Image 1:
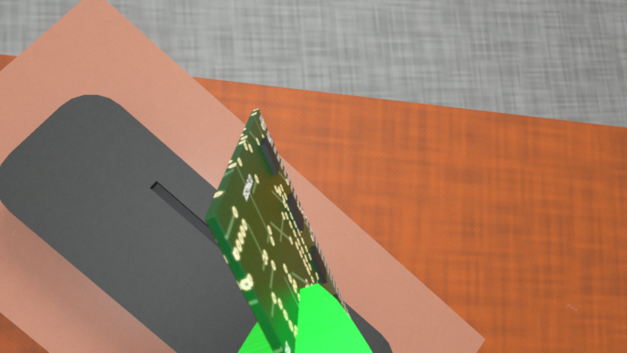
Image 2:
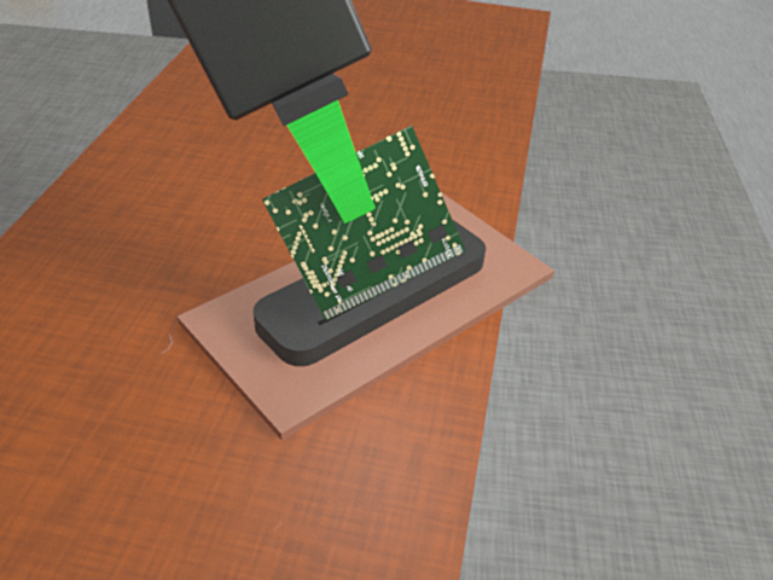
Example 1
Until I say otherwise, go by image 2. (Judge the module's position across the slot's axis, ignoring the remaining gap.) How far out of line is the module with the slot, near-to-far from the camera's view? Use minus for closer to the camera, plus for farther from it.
-15 mm
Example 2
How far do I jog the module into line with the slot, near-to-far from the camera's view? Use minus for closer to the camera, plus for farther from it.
+15 mm
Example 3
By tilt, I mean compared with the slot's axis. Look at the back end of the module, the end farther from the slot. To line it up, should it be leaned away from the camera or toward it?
Toward it
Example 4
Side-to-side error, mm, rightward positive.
7 mm
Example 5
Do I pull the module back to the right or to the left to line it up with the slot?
left
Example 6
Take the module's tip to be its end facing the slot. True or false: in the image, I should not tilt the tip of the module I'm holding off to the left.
False
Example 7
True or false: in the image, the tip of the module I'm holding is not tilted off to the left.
True
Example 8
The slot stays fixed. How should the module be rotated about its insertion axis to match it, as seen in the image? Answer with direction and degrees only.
counterclockwise 25 degrees
